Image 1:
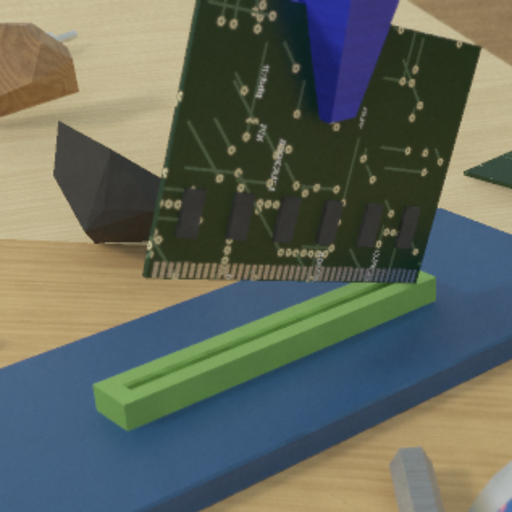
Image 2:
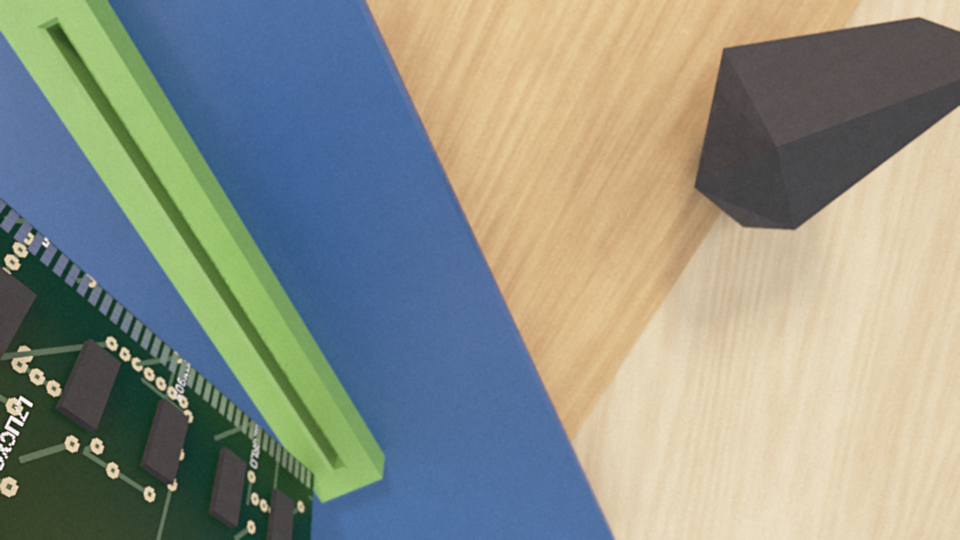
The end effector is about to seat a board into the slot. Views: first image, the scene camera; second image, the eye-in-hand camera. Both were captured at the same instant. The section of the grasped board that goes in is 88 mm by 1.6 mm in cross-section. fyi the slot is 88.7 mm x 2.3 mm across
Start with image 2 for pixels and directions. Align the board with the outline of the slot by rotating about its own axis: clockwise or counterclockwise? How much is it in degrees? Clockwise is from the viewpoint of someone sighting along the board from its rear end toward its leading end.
1 degree clockwise
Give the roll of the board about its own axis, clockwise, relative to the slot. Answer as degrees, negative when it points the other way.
-1
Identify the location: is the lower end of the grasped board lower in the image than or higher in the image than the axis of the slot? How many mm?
3.5 mm lower
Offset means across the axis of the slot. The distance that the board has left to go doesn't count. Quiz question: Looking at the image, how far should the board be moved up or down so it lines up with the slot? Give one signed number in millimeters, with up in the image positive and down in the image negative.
+3.5 mm
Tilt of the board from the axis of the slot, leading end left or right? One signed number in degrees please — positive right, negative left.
-5
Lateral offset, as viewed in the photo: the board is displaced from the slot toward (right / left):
Left
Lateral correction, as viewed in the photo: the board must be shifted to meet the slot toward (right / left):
Right
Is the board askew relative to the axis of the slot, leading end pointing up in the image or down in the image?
Up
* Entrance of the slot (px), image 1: (277, 326)
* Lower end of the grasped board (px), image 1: (293, 280)
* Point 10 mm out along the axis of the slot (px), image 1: (275, 290)
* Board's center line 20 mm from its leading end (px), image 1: (312, 201)
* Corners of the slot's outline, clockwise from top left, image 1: (131, 382), (397, 276), (403, 278), (136, 386)
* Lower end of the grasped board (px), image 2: (154, 338)
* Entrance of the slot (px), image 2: (215, 280)
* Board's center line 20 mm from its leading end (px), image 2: (117, 450)
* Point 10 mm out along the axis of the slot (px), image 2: (194, 304)
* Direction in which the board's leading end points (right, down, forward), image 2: [-0.14, -0.64, 0.76]
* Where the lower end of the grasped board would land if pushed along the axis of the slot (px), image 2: (188, 299)
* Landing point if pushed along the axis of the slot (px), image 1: (296, 332)
